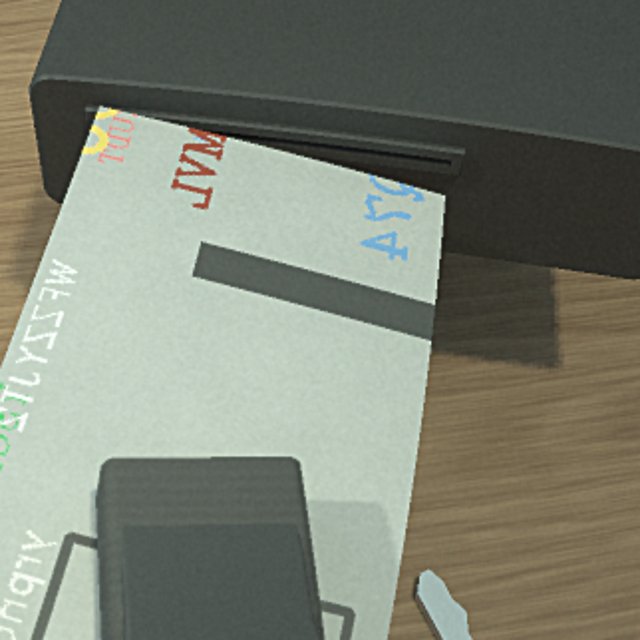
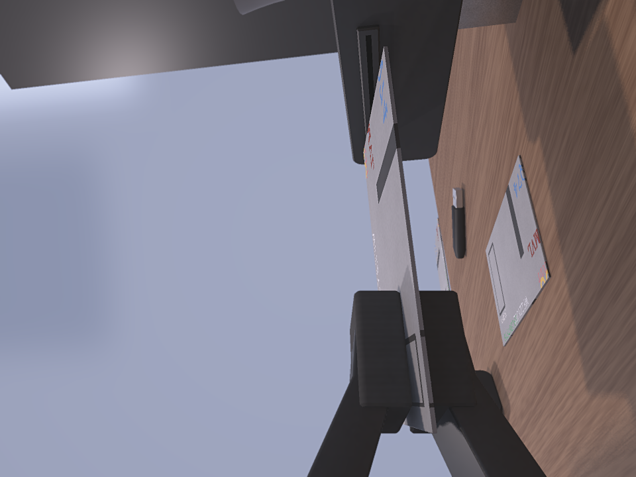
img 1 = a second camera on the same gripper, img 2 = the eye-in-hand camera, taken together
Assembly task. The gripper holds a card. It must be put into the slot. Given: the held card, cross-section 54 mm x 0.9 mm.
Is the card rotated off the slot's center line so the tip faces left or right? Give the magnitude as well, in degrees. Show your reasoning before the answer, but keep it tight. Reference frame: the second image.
Tip at (373, 108)
50 mm back along its center line: (392, 277)
If it were straight, that would be at (386, 275)
The difference has a component of 6.3 px right
At about 3.95 px/mm, that's 6.3 / 3.95 = 1.6 mm
Its rear end leans asin(1.6 / 50) = 2° that way, so its tip points left
So: Left, 2°

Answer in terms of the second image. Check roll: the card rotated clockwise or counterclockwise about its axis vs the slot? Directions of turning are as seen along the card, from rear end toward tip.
Clockwise

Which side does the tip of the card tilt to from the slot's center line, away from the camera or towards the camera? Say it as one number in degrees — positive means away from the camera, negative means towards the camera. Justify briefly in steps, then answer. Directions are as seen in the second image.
Tip at (373, 108)
50 mm back along its center line: (392, 277)
If it were straight, that would be at (386, 275)
The difference has a component of 3.5 px away from the camera
At about 1.09 px/mm, that's 3.5 / 1.09 = 3.2 mm
Its rear end leans asin(3.2 / 50) = 4° that way, so its tip points towards the camera
So: -4

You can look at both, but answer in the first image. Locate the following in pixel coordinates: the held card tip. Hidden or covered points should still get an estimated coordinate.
(273, 150)

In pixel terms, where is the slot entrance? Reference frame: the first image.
(273, 141)

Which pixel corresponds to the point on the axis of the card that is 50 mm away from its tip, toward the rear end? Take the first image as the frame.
(204, 438)

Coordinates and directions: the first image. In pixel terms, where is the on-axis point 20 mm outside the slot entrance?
(260, 239)

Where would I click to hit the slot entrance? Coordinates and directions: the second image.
(372, 103)

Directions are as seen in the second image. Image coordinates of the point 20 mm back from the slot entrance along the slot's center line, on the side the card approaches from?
(376, 164)

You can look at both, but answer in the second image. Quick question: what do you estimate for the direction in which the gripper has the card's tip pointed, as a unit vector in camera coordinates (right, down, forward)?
[-0.07, -0.95, 0.30]

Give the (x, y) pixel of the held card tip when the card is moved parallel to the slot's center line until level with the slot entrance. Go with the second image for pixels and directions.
(372, 103)

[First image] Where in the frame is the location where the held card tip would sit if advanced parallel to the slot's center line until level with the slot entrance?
(274, 142)
